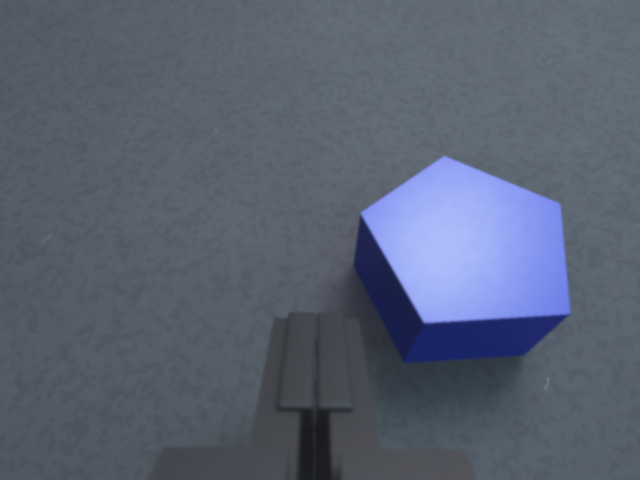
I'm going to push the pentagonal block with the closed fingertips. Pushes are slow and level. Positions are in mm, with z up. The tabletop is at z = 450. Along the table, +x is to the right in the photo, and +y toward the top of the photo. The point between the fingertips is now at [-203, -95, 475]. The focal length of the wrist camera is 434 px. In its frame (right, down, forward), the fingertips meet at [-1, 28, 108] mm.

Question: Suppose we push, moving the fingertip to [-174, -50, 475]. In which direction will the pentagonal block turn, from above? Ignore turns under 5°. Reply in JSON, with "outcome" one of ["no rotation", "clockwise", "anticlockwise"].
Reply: {"outcome": "clockwise"}

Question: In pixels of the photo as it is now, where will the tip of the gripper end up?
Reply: [411, 212]

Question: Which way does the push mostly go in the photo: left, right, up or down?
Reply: up

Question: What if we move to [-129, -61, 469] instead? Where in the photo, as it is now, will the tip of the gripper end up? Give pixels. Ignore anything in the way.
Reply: [560, 252]
